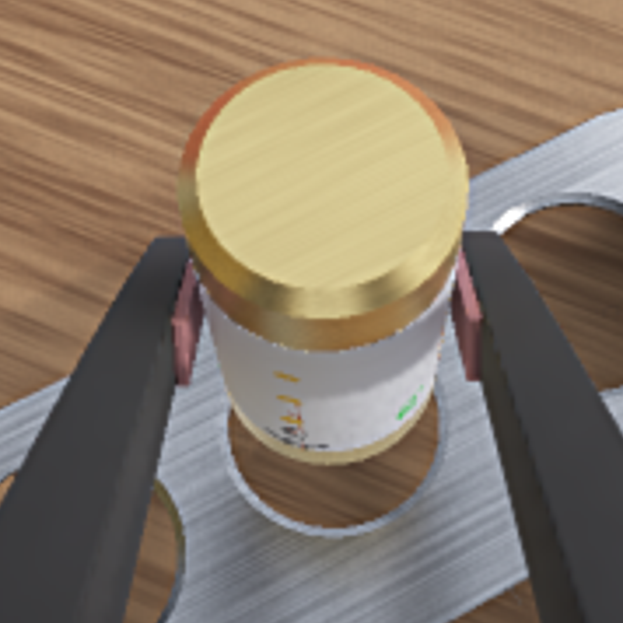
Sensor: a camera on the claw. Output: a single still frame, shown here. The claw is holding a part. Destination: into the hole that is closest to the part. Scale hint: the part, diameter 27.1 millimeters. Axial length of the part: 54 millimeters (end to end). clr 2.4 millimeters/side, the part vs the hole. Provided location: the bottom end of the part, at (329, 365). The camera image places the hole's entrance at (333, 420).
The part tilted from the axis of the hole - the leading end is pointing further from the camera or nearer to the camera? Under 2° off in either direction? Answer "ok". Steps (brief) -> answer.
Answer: If it were straight, the part would be seen about 19° from end-on
It's seen about 19° from end-on
Its upper end leans 19 - 19 = 0°
Final answer: ok
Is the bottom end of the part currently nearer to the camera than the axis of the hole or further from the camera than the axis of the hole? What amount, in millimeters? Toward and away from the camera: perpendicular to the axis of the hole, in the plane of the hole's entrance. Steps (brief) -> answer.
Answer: Leading end at (329, 365), hole at (333, 420)
Gap along the axis ≈ 31.6 mm
Pushed straight in, it lands at (331, 434)
Its miss has a component of 13.7 px nearer to the camera
Scale that way ≈ 6.48 px/mm
Offset = 13.7 / 6.48 = 2.1 mm
Final answer: nearer, 2.1 mm
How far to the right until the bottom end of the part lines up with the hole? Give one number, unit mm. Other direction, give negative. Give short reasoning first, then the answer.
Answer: Leading end at (329, 365), hole at (333, 420)
Gap along the axis ≈ 31.6 mm
Pushed straight in, it lands at (331, 434)
Its miss has a component of 2.4 px to the left
Scale that way ≈ 6.69 px/mm
Offset = 2.4 / 6.69 = 0.4 mm
Final answer: 0.4
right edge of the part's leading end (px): (419, 362)
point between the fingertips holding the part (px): (326, 257)
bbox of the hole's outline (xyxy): [227, 321, 439, 526]
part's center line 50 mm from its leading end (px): (323, 191)
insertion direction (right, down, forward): [0.00, 0.41, 0.91]
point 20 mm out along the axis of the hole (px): (332, 378)
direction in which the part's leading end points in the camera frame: [0.01, 0.41, 0.91]
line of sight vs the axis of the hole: 17°
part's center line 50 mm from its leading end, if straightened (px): (324, 191)
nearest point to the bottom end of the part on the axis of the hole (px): (332, 349)
